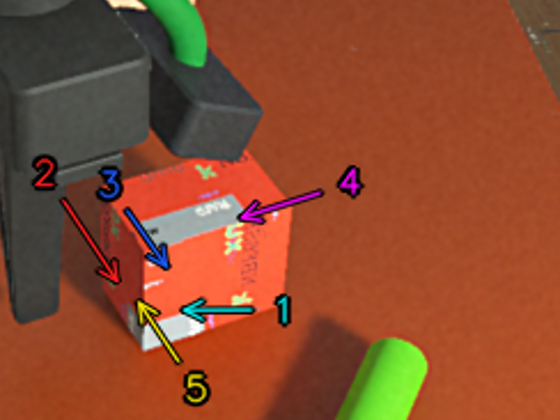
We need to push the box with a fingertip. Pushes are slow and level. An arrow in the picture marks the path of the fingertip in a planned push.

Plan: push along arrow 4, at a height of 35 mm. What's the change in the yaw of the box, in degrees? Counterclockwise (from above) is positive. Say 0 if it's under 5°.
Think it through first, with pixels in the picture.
The push goes from (320, 192) to (241, 217).
In the picture, it goes mostly left.
The center of mass is at (193, 247). Projected to the push's height, it's at (194, 231).
The push's line passes through the center of mass.
Pushing left, through the center of mass, slides it with almost no turn.
Answer: 0
